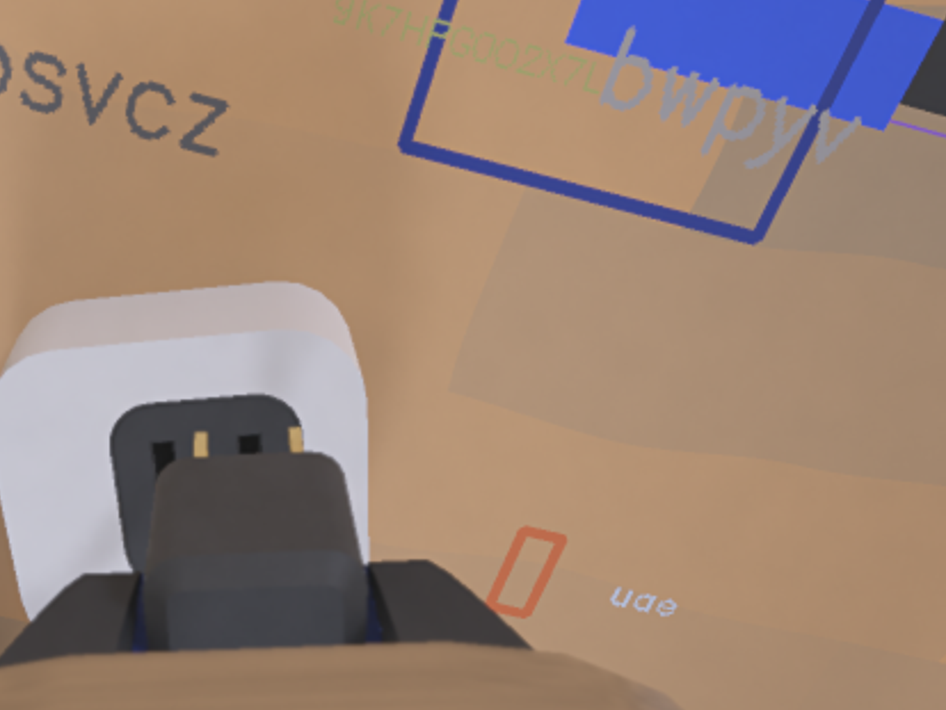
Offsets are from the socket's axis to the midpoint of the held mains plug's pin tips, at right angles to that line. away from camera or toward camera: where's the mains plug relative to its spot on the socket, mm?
toward camera, 6.3 mm
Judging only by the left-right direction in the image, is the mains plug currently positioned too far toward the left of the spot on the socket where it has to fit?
No
